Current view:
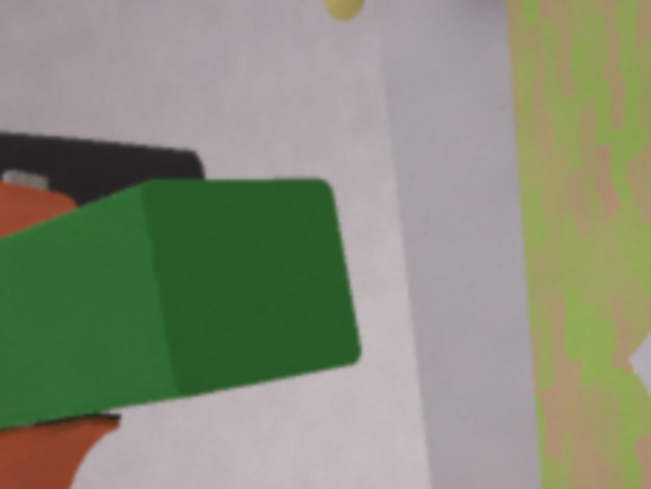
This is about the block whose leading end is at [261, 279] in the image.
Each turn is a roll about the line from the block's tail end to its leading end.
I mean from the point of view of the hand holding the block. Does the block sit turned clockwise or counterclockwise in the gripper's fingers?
Clockwise

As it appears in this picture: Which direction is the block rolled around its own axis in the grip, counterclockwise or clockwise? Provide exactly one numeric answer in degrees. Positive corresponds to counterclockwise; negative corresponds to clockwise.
14.7
